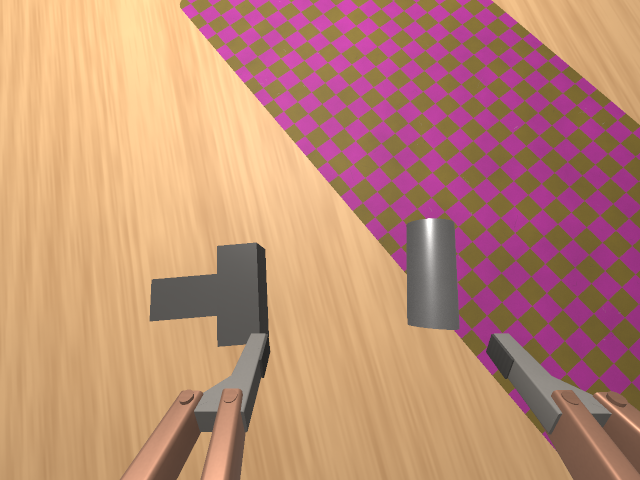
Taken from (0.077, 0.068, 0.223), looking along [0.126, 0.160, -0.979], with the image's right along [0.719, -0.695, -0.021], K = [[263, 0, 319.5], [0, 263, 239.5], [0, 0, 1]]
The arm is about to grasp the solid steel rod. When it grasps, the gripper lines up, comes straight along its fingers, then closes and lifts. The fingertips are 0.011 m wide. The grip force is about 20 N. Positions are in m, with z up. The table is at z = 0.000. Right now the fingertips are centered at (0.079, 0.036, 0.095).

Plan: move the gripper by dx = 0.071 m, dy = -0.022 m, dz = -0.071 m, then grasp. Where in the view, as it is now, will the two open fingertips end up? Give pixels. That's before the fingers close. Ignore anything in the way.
(379, 279) and (514, 278)

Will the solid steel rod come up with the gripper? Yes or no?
Yes
